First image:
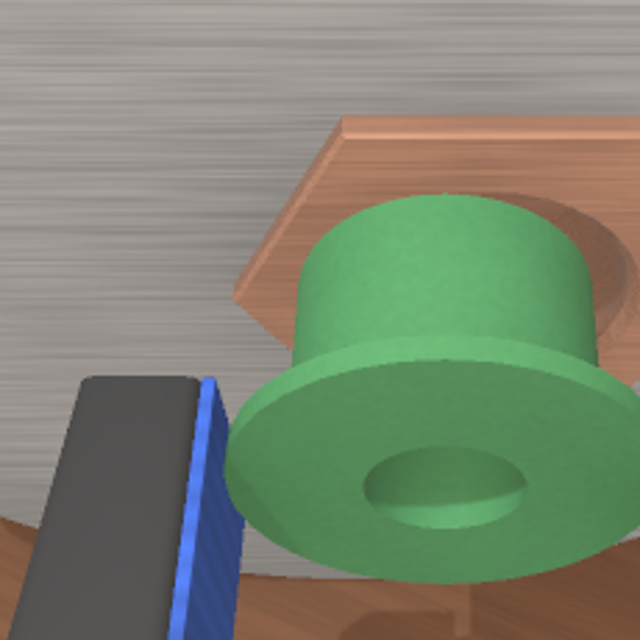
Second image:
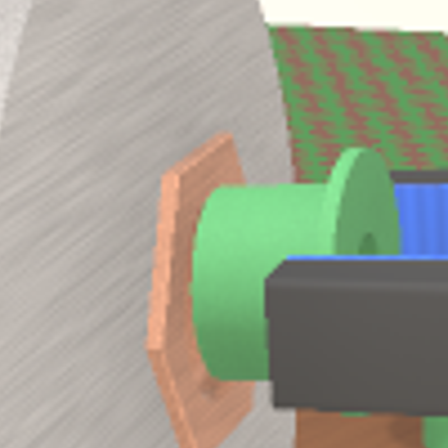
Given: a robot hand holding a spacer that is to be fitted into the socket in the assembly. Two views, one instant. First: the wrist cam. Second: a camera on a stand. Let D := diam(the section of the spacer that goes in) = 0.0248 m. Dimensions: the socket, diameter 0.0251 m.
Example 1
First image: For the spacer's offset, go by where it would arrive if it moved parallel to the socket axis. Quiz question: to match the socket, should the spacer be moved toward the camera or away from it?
Away from it

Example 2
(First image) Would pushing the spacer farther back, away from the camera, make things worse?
No
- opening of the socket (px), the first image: (485, 303)
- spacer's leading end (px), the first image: (445, 299)
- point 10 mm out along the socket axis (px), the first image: (487, 396)
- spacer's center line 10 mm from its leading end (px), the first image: (445, 396)
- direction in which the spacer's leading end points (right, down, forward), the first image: [0.00, -0.86, 0.51]
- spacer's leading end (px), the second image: (222, 282)
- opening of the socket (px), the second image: (217, 298)
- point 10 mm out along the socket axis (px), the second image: (292, 298)
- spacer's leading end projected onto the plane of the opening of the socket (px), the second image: (207, 282)
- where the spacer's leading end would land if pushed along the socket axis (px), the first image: (445, 280)

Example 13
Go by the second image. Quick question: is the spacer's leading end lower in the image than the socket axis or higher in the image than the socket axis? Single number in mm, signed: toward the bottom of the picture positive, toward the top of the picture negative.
-2.0
